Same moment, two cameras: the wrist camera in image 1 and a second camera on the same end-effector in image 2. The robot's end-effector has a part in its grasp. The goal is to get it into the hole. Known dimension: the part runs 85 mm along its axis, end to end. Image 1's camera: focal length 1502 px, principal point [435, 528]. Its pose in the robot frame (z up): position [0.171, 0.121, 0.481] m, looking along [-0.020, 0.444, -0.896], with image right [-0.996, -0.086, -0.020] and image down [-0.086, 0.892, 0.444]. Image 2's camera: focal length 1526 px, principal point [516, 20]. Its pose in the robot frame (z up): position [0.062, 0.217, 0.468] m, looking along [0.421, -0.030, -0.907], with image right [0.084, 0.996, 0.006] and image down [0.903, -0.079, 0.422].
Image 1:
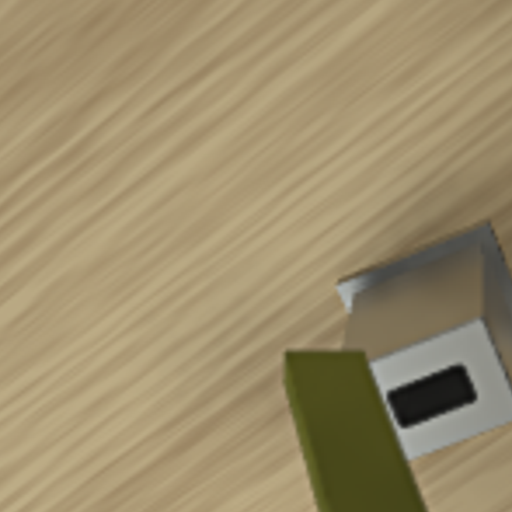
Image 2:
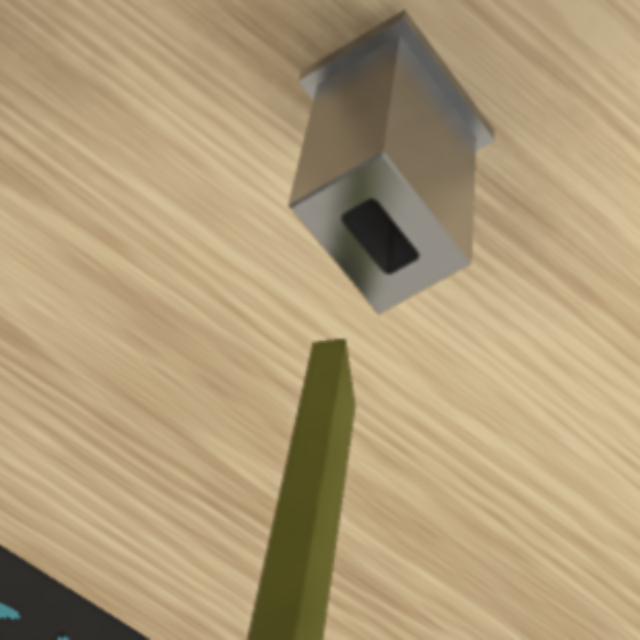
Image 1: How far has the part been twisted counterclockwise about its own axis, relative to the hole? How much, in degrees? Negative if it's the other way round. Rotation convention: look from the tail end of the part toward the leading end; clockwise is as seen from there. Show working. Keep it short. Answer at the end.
Across its leading end, its midline runs from [282, 366] to [363, 365]
Matched to the hole, that would run from [286, 383] to [360, 348]
So it's rolled about 27° clockwise
Answer: -27
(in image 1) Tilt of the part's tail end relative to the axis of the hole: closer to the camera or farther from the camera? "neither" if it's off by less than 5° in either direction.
neither
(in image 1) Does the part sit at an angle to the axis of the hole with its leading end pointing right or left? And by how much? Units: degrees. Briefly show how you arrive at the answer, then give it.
Leading end at [323, 365]
30 mm back along its center line: [362, 484]
If it were straight, that would be at [298, 467]
The difference has a component of 66.0 px right
At about 9.76 px/mm, that's 66.0 / 9.76 = 6.8 mm
Its tail end leans asin(6.8 / 30) = 13° that way, so its leading end points left
Answer: 13° left
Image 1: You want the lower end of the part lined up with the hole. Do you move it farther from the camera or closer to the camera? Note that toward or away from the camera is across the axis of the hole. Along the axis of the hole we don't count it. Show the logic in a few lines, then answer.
Image 1: leading end at [323, 365], hole at [431, 396]
Image 2: leading end at [334, 374], hole at [380, 237]
Let g be the gap along the axis, d the offset away from image 1's camera, and s the offset to the right in image 1
s ≈ -13.8 mm
In image 1 it looks -2.9 mm out along the axis: 0.36 g + 0.93 d + 0.09 s = -2.9
In image 2 it looks 17.9 mm out along the axis: 0.55 g - 0.14 d - 0.82 s = 17.9
Solving: g = 10.5 mm, d = -5.8 mm
Answer: Farther
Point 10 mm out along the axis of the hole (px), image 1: [429, 426]
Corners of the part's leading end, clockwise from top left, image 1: [283, 349], [364, 348], [362, 381], [282, 383]
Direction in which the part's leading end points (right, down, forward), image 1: [-0.20, -0.50, 0.84]
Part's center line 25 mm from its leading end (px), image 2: [316, 471]
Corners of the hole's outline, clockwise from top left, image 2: [337, 216], [374, 195], [422, 257], [386, 277]
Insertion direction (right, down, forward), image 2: [-0.01, -0.42, 0.91]
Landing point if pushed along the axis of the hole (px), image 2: [342, 325]
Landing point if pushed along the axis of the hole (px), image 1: [330, 337]
